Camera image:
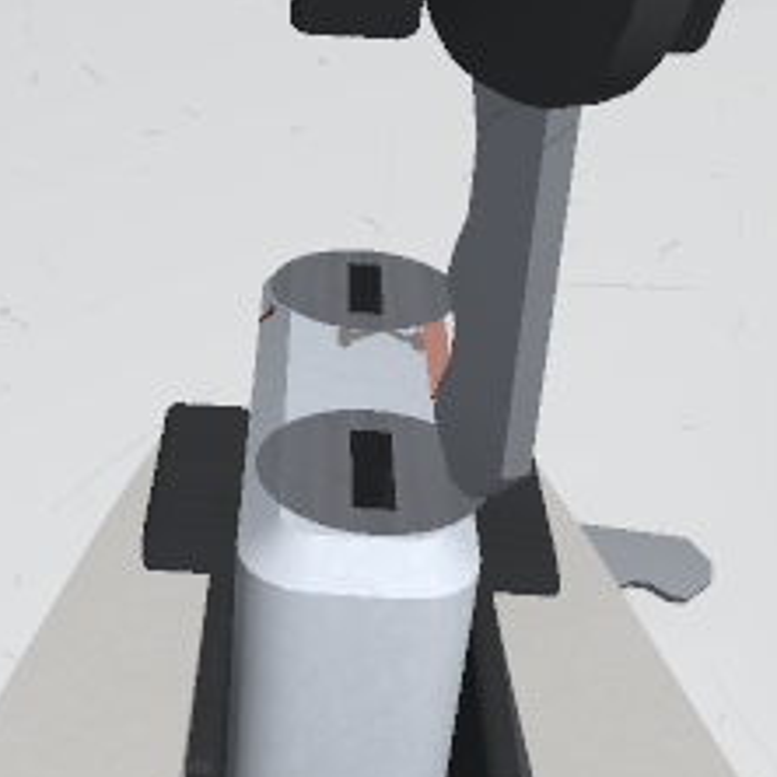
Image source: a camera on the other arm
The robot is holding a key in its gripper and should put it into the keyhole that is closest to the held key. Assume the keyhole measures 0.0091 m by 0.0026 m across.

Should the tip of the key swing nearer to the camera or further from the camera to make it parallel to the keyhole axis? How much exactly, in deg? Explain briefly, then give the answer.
If it were straight, the key would be seen about 58° from end-on
It's seen about 59° from end-on
Its back end leans 59 - 58 = 1° further from the camera, so its tip points nearer to the camera
=> 1 degree further
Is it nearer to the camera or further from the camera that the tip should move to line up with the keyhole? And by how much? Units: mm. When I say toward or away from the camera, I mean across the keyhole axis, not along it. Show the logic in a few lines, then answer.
Tip at [474, 486], keyhole at [372, 468]
Gap along the axis ≈ 0.7 mm
Pushed straight in, it lands at [472, 496]
Its miss has a component of 14.6 px nearer to the camera
Scale that way ≈ 8.78 px/mm
Offset = 14.6 / 8.78 = 1.7 mm
=> 1.7 mm further
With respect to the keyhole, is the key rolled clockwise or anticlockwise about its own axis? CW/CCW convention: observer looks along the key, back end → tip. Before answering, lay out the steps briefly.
Across its tip, its midline runs from [460, 489] to [488, 483]
Matched to the keyhole, that would run from [458, 485] to [489, 487]
So it's rolled about 24° anticlockwise
=> Anticlockwise
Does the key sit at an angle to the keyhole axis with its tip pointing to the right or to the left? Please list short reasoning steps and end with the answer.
Tip at [474, 486]
20 mm back along its center line: [512, 157]
If it were straight, that would be at [524, 161]
The difference has a component of 12.1 px to the left
At about 19.57 px/mm, that's 12.1 / 19.57 = 0.6 mm
Its back end leans asin(0.6 / 20) = 2° that way, so its tip points to the right
=> Right
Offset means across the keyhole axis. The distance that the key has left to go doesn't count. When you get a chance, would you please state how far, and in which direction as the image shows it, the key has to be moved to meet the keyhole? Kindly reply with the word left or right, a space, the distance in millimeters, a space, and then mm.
left 6.2 mm
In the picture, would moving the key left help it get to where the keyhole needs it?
Yes
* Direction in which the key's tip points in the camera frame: [-0.01, 0.85, 0.52]
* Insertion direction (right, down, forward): [-0.04, 0.84, 0.54]
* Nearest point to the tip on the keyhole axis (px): [373, 459]
